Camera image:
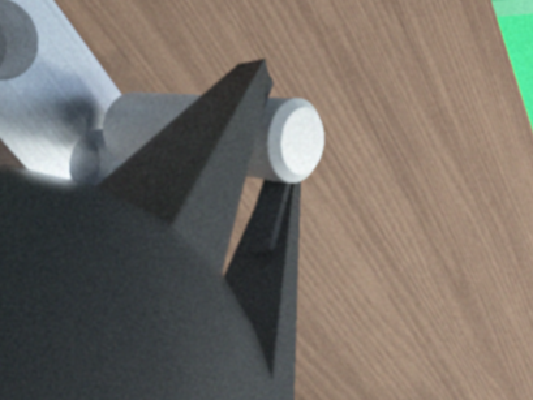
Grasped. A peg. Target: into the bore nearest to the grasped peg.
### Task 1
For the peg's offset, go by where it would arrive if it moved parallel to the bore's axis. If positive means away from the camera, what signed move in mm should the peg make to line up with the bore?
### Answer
-2 mm
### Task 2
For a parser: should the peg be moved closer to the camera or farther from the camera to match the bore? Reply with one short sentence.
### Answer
It should be moved closer to the camera.
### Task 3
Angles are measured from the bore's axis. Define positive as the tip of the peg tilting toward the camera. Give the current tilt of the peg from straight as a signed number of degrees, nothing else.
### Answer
-2.2
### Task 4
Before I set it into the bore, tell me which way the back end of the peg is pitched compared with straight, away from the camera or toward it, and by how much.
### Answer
Toward the camera by 2.2°
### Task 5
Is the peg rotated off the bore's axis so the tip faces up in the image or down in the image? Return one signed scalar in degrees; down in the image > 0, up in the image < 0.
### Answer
-3.3
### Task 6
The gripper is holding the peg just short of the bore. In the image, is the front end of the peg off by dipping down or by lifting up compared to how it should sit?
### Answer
up
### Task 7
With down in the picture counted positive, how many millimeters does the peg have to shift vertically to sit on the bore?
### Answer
10 mm
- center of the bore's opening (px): (101, 165)
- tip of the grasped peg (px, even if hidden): (129, 126)
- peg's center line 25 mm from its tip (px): (194, 132)
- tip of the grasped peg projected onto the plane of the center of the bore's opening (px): (108, 126)
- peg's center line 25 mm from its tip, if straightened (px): (197, 126)
